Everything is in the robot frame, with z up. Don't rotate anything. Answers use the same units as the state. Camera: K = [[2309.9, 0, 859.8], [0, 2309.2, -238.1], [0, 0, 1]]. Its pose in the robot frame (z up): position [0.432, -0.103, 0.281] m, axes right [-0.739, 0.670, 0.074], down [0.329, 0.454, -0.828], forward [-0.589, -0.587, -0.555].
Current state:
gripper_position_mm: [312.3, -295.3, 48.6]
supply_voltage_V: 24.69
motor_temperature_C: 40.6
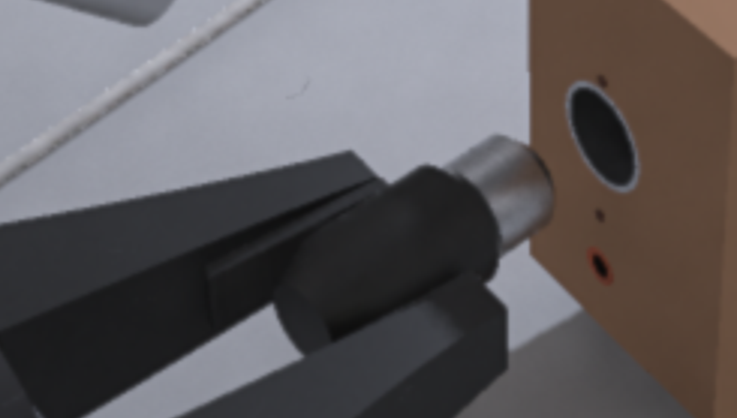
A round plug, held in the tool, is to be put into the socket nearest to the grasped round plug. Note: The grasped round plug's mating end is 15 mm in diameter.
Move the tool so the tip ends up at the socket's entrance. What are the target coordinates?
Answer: [299.6, -295.2, 48.4]

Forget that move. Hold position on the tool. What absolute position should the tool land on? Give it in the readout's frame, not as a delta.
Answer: [312.3, -295.3, 48.6]
